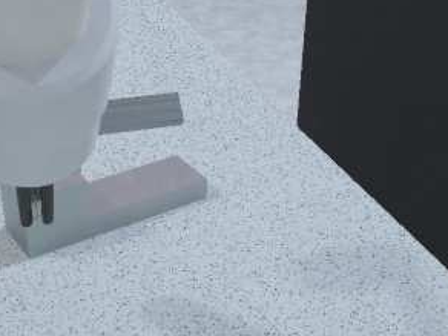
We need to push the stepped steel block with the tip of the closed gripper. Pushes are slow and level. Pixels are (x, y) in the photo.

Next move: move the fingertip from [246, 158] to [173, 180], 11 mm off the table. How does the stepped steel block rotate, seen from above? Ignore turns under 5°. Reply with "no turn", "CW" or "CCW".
no turn
